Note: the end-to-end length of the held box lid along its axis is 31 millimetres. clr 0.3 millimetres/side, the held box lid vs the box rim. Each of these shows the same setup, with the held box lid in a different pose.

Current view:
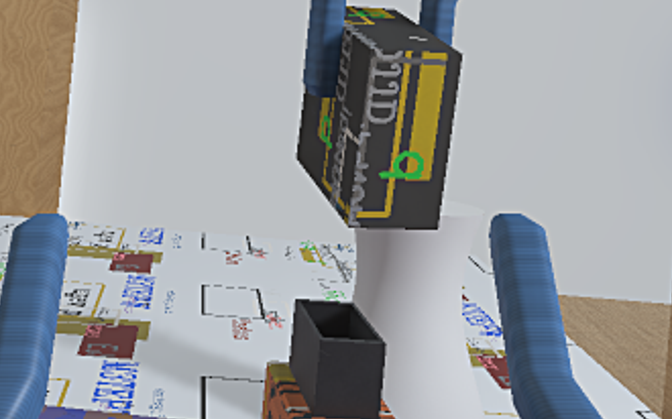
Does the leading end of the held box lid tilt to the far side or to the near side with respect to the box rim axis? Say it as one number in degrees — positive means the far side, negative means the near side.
+11

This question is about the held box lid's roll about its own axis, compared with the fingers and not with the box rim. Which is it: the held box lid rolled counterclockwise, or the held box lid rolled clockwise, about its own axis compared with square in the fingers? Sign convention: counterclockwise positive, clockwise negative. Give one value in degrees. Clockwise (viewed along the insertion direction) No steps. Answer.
-9

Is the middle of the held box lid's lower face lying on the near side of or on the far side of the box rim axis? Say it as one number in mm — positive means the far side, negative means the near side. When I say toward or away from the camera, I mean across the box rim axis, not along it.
+0.7

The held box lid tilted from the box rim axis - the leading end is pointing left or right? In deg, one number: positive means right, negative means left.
-2
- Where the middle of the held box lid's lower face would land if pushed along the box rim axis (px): (350,320)
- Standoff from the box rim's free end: 22.9 mm

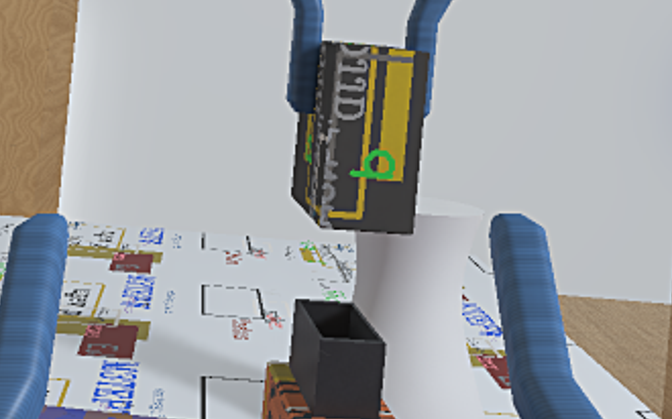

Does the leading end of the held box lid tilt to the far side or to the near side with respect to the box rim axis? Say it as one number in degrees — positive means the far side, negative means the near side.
0

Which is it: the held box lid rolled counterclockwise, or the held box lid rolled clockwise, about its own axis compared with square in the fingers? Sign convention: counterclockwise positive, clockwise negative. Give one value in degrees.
0

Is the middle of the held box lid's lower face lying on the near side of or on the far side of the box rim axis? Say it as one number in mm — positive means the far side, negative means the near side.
0.0

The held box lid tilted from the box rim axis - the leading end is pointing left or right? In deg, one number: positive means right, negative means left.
0
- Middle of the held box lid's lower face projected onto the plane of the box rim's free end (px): (337,319)
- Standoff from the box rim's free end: 18.8 mm

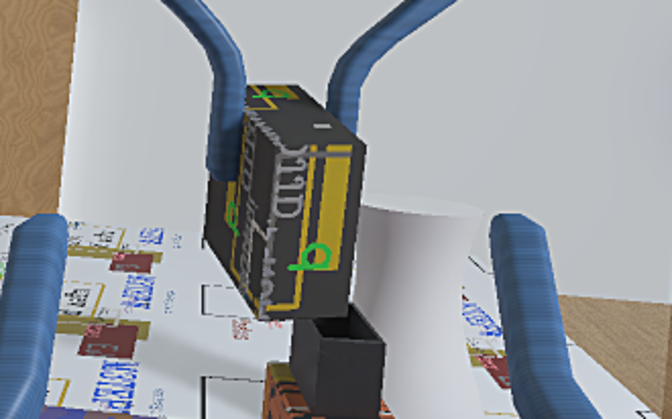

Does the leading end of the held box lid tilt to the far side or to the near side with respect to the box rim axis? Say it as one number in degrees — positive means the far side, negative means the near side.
+12

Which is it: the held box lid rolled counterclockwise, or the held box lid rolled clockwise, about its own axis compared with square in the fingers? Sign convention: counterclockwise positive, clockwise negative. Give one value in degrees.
0

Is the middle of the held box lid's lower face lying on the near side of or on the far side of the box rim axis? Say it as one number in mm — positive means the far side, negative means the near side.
+0.4

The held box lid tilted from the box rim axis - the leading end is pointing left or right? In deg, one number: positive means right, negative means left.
-1
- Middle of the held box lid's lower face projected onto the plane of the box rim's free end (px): (267,312)
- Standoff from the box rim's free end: 6.6 mm

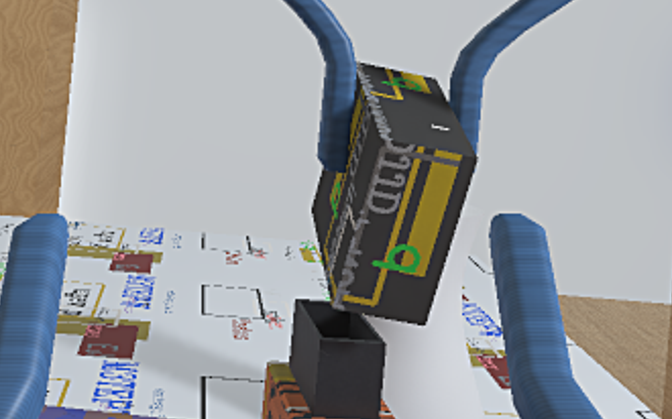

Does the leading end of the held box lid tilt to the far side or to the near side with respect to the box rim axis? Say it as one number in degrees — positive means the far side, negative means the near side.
+16

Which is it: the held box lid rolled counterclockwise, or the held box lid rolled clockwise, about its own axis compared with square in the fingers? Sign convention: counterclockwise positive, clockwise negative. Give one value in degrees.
-1

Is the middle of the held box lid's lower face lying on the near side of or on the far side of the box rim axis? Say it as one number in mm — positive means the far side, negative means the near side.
-4.6

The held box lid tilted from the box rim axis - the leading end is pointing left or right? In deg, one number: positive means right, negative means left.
-10
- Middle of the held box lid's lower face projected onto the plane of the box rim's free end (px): (358,328)
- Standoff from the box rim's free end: 11.1 mm
